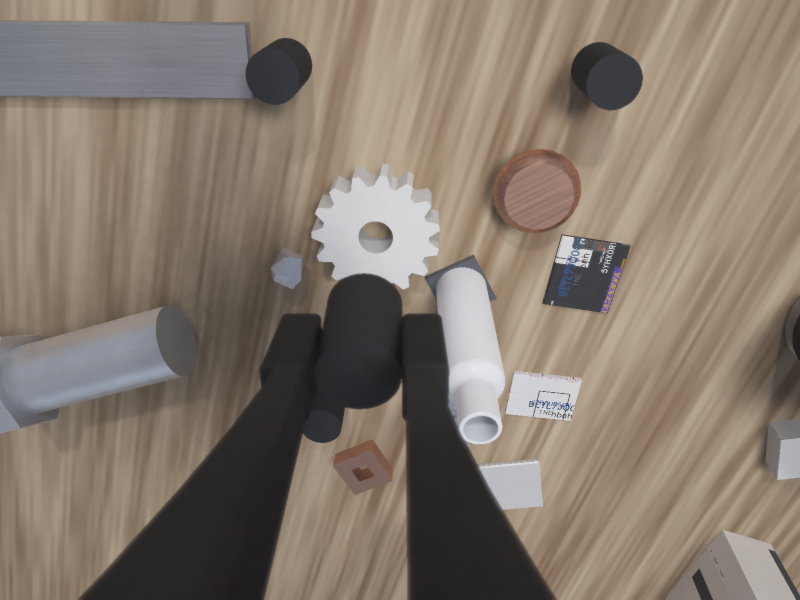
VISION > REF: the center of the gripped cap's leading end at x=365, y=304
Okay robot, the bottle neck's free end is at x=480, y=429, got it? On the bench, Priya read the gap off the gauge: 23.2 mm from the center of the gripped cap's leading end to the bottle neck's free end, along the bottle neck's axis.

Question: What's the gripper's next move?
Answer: Shift the gripped cap 31 mm right and 65 mm farther from the camera. Then push it straight on.
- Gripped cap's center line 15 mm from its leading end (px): x=361, y=340
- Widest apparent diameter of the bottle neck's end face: 43 px
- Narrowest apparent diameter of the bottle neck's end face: 32 px
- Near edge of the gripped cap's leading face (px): x=361, y=272
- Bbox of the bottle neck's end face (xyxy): [459, 412, 502, 444]
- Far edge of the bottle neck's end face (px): x=480, y=444
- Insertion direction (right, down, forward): [0.00, -0.52, 0.85]
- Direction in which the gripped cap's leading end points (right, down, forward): [0.01, -0.52, 0.85]
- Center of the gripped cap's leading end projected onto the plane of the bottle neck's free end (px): x=369, y=259
